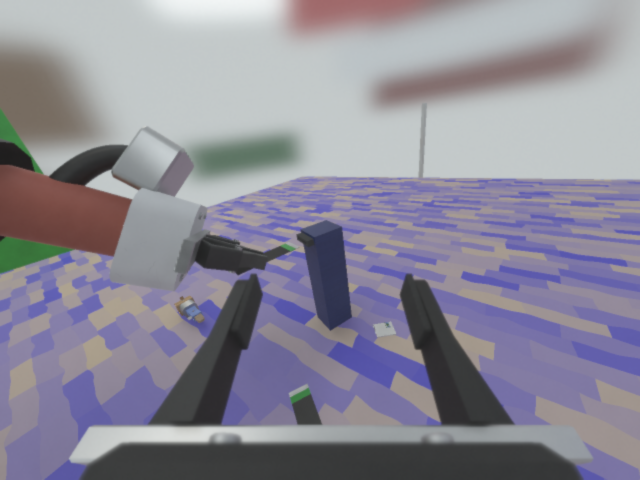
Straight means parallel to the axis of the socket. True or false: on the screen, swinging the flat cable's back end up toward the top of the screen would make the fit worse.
False
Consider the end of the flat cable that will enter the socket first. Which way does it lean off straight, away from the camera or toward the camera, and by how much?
Away from the camera, 9°
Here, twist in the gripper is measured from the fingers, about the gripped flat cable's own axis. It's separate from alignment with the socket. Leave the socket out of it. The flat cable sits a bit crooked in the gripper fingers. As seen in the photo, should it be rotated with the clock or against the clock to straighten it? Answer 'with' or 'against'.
against
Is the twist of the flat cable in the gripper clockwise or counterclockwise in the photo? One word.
clockwise
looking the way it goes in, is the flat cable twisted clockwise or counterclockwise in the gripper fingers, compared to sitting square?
clockwise
